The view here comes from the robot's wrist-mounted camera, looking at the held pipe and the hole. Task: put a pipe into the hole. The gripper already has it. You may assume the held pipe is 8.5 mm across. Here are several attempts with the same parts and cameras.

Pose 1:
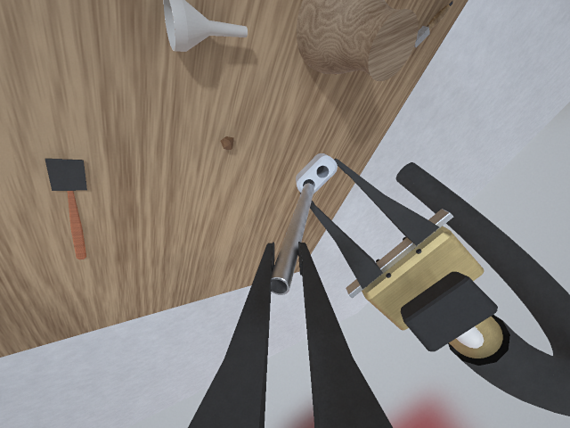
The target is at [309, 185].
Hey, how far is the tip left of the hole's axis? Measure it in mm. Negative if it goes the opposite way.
+1.4
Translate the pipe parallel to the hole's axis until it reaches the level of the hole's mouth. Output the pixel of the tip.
[307, 185]
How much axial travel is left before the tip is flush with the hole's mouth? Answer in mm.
Hard to tell when looking along the axis: probably 0 to 15 mm. A side view would help.

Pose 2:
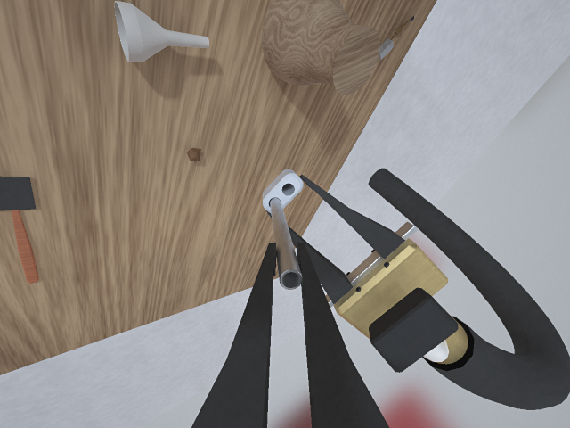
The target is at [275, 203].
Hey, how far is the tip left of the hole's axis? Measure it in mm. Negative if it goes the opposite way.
-0.4
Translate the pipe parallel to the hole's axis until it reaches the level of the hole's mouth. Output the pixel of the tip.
[275, 202]
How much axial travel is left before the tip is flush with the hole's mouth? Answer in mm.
Hard to tell from this far: probably 0 to 4 mm. A closer look would help.

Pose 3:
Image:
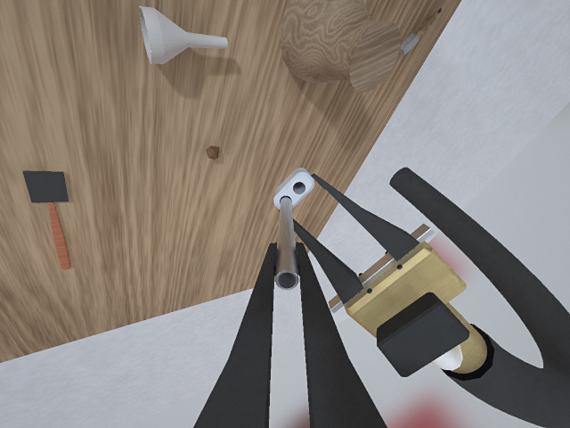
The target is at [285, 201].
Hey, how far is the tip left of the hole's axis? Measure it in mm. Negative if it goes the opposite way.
0.0
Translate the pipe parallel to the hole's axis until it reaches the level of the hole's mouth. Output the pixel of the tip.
[285, 201]
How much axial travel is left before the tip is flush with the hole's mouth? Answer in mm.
Hard to tell from this far: probably 0 to 6 mm. A closer look would help.

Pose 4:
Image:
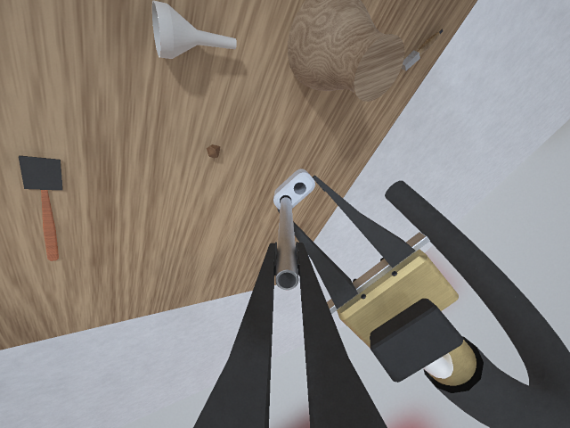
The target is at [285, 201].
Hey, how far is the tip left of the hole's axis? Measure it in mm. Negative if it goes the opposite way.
-0.1
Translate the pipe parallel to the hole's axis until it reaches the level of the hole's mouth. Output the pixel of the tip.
[285, 201]
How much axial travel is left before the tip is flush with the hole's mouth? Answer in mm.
Hard to tell when looking along the axis: probably 0 to 6 mm. A side view would help.

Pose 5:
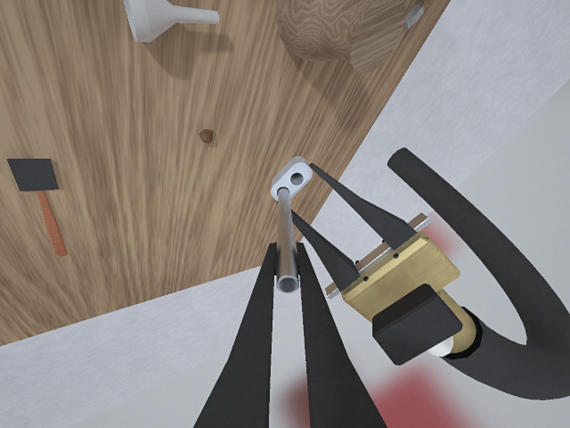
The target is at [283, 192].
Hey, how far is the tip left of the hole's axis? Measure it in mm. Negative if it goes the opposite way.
-0.3
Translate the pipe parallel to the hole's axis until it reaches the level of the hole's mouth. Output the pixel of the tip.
[283, 193]
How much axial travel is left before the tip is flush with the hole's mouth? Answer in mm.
1.5 mm

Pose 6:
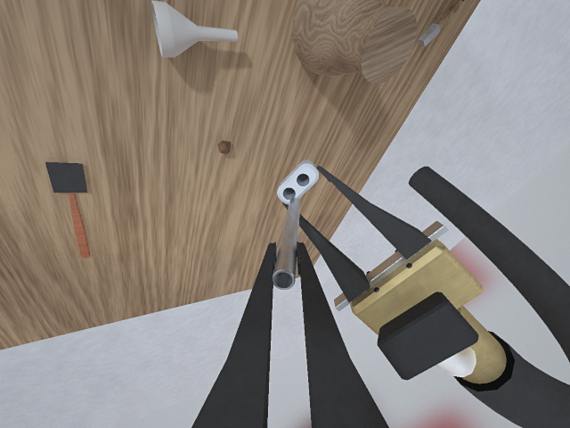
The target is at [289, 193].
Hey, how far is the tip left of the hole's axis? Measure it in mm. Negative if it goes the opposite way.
-4.5
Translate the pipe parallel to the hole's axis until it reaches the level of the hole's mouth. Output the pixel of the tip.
[294, 202]
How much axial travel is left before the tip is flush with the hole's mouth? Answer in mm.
Hard to tell when looking along the axis: probably 0 to 4 mm. A side view would help.
